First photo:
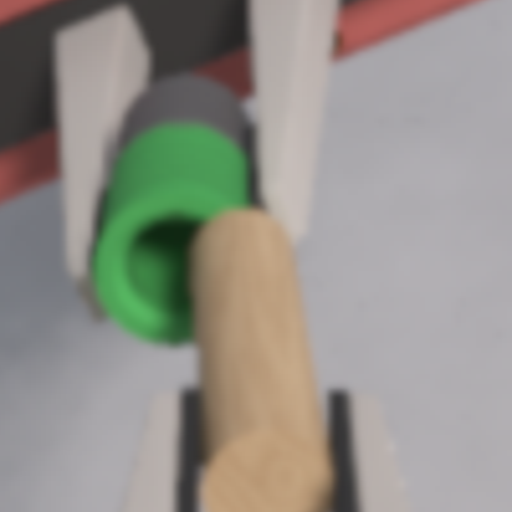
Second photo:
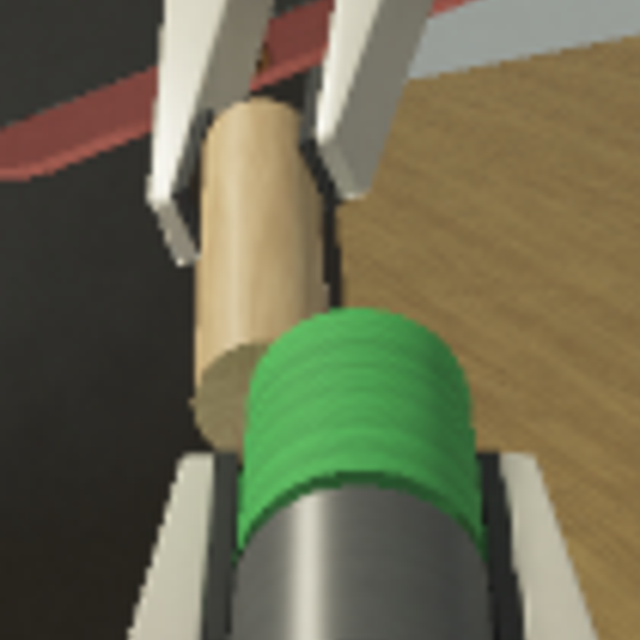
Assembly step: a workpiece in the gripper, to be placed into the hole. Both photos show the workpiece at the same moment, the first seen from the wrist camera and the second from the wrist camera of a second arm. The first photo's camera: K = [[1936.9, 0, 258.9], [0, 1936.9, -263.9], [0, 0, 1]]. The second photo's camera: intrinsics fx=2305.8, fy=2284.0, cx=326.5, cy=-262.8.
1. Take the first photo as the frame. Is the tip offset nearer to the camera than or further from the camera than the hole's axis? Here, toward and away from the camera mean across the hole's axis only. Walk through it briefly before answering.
The first photo: tip at [243, 257], hole at [175, 270]
The second photo: tip at [262, 403], hole at [359, 407]
Let g be the gap along the axis, d the offset away from the first photo's camera, and s the offset to the right in the first photo
s ≈ 7.3 mm
In the first photo it looks -1.9 mm out along the axis: 0.41 g + 0.91 d - 0.04 s = -1.9
In the second photo it looks 0.4 mm out along the axis: 0.53 g - 0.76 d - 0.36 s = 0.4
Solving: g = 1.9 mm, d = -2.6 mm
So: Nearer
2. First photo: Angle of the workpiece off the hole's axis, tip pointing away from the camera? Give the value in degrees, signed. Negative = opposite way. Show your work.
If it were straight, the workpiece would be seen about 24° from end-on
It's seen about 24° from end-on
Its rear end leans 24 - 24 = 0°
So: 0
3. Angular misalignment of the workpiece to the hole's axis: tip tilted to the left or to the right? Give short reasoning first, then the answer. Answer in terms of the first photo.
Tip at [243, 257]
30 mm back along its center line: [257, 391]
If it were straight, that would be at [242, 390]
The difference has a component of 14.9 px to the right
At about 10.74 px/mm, that's 14.9 / 10.74 = 1.4 mm
Its rear end leans asin(1.4 / 30) = 3° that way, so its tip points to the left
So: Left
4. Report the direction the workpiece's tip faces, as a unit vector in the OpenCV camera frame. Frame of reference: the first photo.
[-0.05, -0.15, 0.99]
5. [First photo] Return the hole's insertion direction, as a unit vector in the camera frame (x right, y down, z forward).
[-0.01, -0.15, 0.99]
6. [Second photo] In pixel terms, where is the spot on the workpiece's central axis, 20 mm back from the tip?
[261, 283]
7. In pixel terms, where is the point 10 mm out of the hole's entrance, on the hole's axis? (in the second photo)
[358, 341]
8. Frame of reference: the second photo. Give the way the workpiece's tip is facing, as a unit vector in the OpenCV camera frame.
[0.03, 0.25, -0.97]
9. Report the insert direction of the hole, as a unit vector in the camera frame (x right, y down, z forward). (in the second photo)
[-0.01, 0.27, -0.96]
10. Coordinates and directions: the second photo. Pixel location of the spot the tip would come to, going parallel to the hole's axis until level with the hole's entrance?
[262, 416]
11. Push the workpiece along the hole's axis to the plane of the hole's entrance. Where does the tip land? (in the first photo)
[243, 250]
